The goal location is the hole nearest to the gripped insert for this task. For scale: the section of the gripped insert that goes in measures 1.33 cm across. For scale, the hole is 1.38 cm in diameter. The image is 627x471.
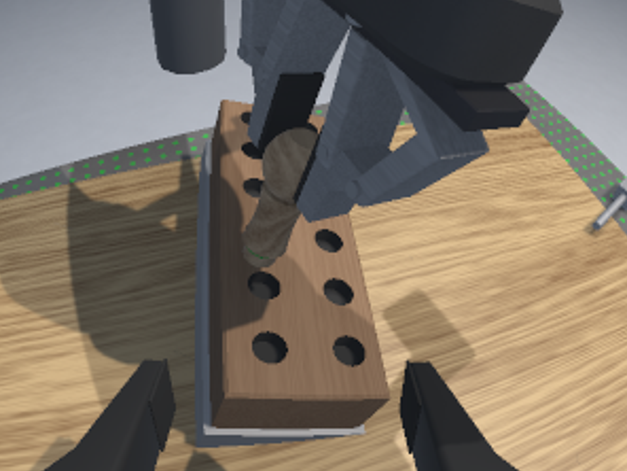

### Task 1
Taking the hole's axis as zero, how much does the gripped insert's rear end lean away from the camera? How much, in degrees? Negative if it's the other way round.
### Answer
6
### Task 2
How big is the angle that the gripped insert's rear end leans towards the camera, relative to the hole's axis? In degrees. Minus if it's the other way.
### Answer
-6
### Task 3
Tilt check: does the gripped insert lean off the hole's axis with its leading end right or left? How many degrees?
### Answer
Left, 2°
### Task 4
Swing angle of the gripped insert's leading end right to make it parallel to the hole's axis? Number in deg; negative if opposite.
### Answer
2
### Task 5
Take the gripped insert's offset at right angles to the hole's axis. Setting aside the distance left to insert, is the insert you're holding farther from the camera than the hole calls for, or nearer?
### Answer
Farther
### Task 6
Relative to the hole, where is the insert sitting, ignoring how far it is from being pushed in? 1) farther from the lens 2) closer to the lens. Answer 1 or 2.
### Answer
1
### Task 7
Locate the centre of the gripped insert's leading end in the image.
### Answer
[258, 255]
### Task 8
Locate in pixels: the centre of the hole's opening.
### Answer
[264, 285]
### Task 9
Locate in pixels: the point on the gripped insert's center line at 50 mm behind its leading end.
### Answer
[303, 151]
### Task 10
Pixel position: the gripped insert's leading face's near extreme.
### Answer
[254, 266]
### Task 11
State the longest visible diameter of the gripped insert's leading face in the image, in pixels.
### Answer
32 px
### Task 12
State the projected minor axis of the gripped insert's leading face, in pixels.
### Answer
22 px
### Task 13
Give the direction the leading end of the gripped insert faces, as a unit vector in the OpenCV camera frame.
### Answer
[-0.34, 0.71, 0.62]
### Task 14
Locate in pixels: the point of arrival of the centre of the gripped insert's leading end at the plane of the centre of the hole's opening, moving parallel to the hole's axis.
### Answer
[252, 272]
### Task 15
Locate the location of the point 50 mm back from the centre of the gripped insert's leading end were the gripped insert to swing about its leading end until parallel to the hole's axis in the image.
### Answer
[295, 158]
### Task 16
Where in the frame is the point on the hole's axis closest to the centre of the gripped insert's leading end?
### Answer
[271, 269]
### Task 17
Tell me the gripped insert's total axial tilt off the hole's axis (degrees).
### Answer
7°
